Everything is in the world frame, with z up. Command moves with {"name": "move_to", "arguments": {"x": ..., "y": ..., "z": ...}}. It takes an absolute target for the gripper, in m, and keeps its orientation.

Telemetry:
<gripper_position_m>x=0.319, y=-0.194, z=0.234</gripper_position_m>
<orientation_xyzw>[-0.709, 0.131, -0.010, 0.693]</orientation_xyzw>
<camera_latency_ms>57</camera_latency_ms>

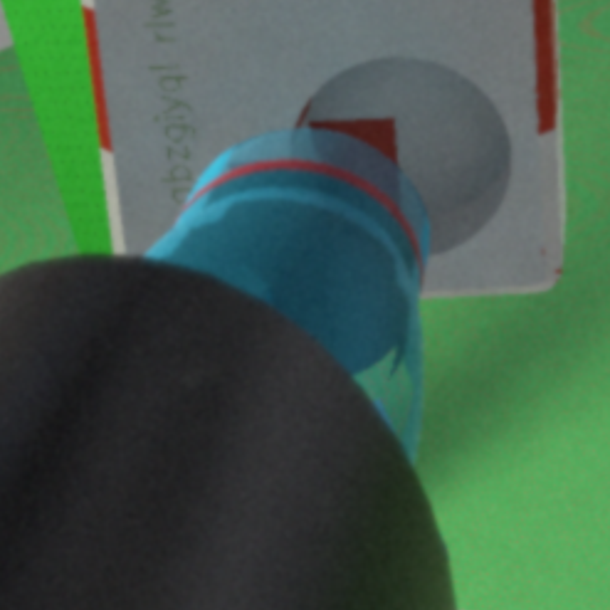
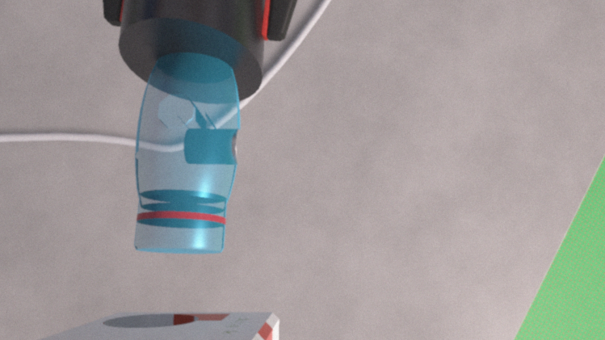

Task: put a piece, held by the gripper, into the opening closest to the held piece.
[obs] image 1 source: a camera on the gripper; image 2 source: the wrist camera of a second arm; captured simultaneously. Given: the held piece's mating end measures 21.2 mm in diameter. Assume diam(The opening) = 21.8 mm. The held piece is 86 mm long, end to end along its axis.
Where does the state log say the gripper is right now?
x=0.319, y=-0.194, z=0.234
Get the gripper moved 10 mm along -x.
{"name": "move_to", "arguments": {"x": 0.309, "y": -0.194, "z": 0.234}}
